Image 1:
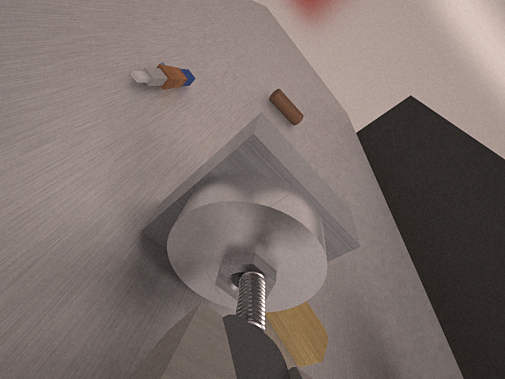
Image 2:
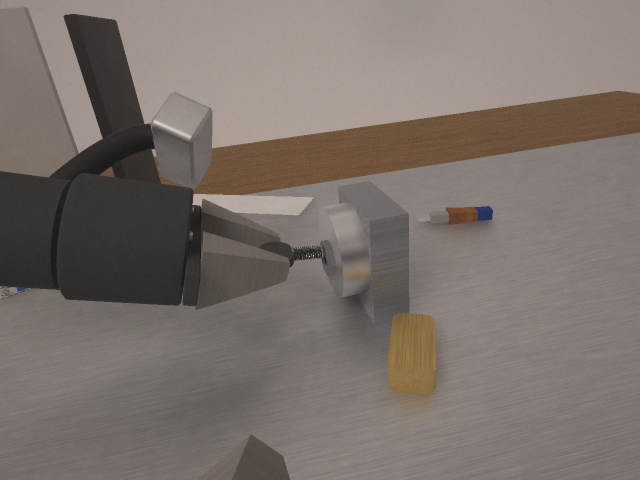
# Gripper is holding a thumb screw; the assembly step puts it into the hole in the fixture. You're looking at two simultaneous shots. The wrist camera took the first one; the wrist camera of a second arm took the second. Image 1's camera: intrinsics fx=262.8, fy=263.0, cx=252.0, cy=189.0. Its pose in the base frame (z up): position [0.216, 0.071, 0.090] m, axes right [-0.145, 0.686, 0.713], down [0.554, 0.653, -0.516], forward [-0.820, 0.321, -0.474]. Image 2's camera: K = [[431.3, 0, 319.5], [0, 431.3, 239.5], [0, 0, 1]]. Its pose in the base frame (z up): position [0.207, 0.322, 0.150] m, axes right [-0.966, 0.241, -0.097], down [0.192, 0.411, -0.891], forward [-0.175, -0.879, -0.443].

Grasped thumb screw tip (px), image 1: (252, 280)
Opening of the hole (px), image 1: (244, 283)
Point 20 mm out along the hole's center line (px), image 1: (231, 350)
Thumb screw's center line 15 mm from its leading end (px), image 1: (249, 326)
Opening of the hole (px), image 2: (324, 258)
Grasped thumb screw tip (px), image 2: (321, 251)
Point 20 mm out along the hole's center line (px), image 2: (288, 266)
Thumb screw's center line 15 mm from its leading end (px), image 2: (294, 253)
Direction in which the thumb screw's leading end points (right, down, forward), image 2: [0.97, -0.07, 0.23]
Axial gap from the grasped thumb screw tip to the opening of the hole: 0.9 mm
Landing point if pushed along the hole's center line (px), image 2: (323, 251)
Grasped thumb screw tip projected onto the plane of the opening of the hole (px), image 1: (253, 277)

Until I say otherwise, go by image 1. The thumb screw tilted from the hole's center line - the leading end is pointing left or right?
Left

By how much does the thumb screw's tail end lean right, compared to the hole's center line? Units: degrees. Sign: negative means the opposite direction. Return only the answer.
4.5

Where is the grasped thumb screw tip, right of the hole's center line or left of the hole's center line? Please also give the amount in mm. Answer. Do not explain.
2.3 mm right

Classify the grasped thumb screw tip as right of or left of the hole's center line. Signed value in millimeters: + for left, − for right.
-2.3

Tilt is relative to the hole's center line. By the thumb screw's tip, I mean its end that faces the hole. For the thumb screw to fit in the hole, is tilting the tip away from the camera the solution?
No

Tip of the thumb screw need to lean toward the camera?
Yes

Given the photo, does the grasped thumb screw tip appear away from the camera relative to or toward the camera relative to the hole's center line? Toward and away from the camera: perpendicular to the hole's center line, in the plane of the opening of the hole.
Toward

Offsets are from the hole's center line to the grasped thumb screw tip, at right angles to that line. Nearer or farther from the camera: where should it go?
farther

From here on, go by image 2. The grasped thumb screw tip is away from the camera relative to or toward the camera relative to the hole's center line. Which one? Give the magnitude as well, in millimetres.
1.6 mm toward

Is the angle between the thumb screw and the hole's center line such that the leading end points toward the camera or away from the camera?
Away

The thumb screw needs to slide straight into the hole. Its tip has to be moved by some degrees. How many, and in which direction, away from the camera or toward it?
3.4 degrees, toward the camera.
